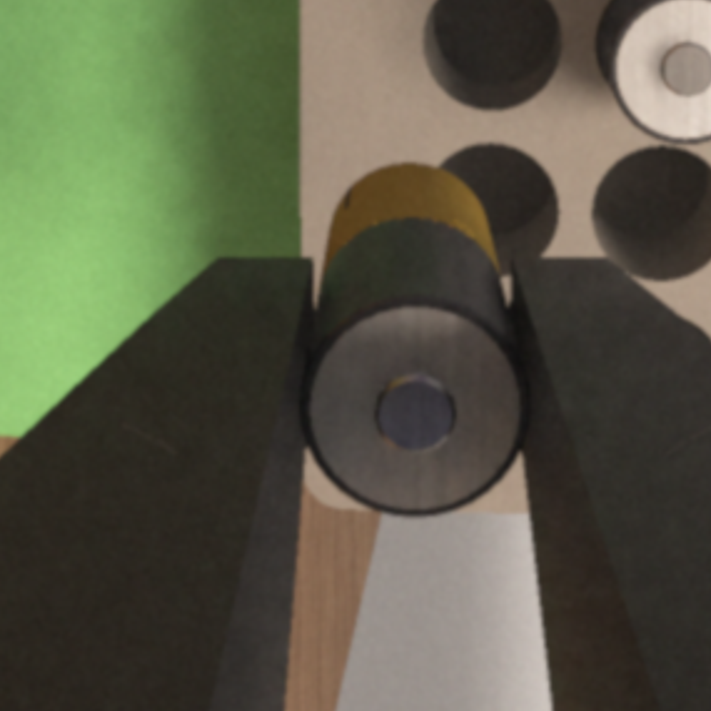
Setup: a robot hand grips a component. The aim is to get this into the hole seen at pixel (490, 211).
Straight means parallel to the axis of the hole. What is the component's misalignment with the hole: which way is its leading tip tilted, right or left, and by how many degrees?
Left, 4 degrees
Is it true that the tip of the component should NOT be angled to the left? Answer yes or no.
yes
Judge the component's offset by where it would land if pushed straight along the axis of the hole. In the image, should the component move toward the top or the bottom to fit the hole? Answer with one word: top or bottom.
bottom
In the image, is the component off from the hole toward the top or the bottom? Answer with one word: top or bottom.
top
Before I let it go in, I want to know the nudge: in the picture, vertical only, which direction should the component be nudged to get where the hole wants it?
Down
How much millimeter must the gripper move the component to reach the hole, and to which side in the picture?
7 mm to the right
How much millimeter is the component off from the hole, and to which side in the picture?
7 mm to the left
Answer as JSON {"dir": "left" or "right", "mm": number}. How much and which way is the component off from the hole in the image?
{"dir": "left", "mm": 7}
